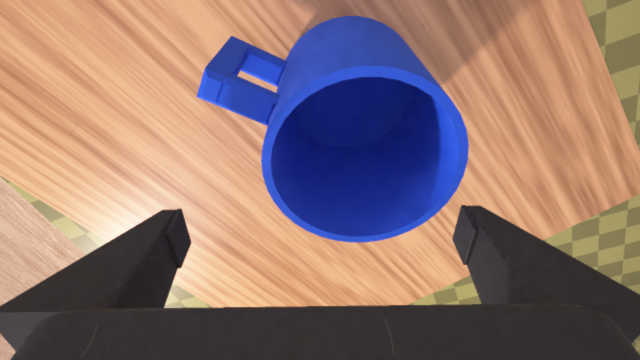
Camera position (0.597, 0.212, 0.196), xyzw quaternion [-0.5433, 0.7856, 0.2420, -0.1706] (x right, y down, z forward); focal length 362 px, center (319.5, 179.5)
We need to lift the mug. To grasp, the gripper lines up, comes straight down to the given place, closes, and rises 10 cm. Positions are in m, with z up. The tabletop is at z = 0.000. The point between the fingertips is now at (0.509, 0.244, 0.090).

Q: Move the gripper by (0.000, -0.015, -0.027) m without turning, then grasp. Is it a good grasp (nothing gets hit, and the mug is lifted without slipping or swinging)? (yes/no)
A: yes

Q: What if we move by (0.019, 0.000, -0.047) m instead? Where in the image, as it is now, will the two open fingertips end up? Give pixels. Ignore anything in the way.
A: (194, 128) and (417, 125)

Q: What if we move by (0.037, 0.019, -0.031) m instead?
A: (120, 124) and (372, 120)
